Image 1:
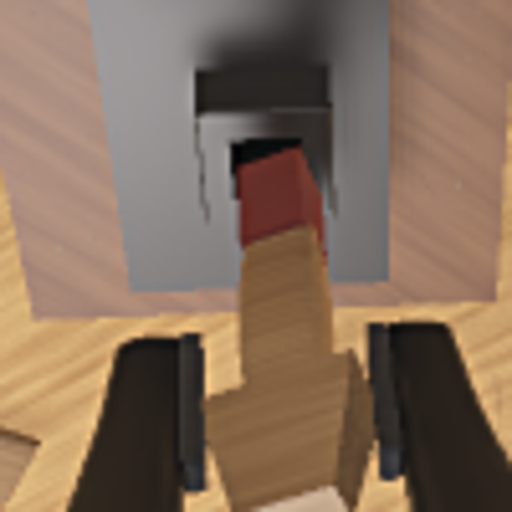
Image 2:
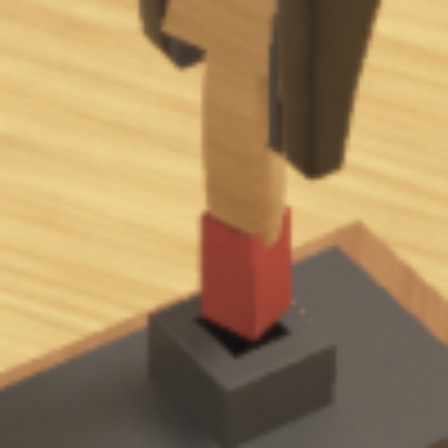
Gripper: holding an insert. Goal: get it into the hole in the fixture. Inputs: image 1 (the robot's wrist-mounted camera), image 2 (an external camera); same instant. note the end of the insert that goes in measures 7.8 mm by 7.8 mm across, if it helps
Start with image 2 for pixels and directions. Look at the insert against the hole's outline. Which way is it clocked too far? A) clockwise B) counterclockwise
B
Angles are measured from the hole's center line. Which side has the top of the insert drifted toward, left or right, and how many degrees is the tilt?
Left, 2.1°
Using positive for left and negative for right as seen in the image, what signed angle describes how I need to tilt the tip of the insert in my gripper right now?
2.1°
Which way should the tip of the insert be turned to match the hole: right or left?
Left
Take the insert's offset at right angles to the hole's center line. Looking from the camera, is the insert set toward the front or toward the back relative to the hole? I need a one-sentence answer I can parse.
It is set toward the back.
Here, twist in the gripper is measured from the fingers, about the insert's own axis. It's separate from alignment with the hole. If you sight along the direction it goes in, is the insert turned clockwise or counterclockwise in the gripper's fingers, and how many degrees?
Counterclockwise, 19.5 degrees
